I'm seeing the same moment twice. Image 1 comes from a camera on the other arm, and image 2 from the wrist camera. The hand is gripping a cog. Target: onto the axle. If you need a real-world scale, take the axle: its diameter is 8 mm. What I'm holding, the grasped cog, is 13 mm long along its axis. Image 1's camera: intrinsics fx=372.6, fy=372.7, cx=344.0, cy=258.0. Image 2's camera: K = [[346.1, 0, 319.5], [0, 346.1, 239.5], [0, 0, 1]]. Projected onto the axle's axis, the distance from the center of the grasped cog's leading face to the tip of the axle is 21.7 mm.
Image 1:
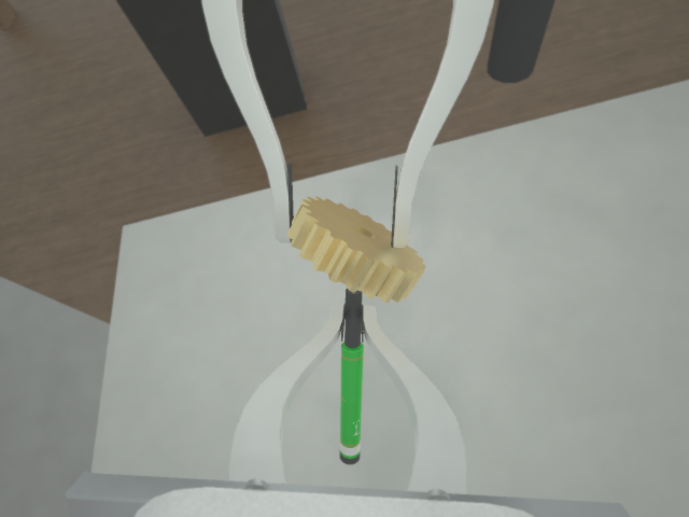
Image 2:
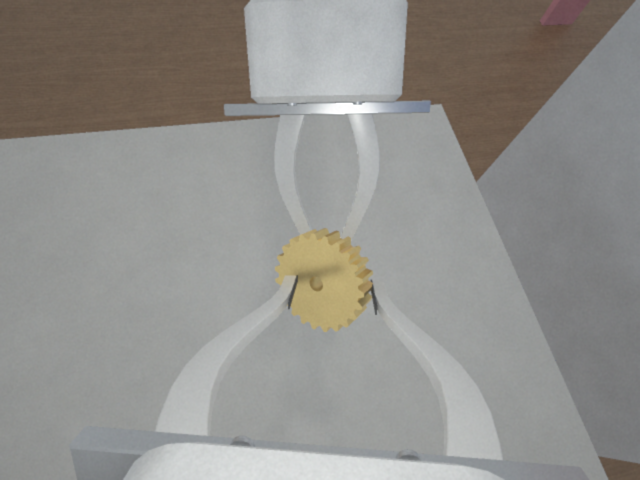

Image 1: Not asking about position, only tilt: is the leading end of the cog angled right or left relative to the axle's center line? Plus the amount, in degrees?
left, 27°
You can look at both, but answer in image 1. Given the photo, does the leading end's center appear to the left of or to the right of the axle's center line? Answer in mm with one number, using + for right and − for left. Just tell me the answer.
-2.2
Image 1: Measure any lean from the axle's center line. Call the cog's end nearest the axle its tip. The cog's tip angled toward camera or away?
away
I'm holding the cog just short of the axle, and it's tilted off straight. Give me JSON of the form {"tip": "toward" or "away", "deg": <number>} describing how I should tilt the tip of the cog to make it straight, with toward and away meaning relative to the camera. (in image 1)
{"tip": "toward", "deg": 2}
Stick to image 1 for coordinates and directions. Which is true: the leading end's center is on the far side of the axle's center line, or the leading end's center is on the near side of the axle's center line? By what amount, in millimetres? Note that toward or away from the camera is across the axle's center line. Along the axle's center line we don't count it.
near side, 19.3 mm
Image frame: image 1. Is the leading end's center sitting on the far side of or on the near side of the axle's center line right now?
near side
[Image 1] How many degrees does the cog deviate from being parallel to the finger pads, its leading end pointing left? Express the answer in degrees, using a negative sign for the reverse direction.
27
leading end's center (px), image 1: [349, 259]
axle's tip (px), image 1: [353, 288]
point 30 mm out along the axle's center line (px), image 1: [355, 226]
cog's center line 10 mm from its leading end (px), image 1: [361, 238]
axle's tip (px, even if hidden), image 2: [326, 290]
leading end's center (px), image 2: [328, 275]
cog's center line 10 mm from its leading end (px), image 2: [319, 282]
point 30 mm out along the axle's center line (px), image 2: [324, 314]
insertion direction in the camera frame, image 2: [0.06, -0.29, 0.95]
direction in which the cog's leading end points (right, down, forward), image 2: [0.50, -0.24, 0.83]
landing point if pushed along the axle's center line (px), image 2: [329, 262]
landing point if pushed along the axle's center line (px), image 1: [348, 307]
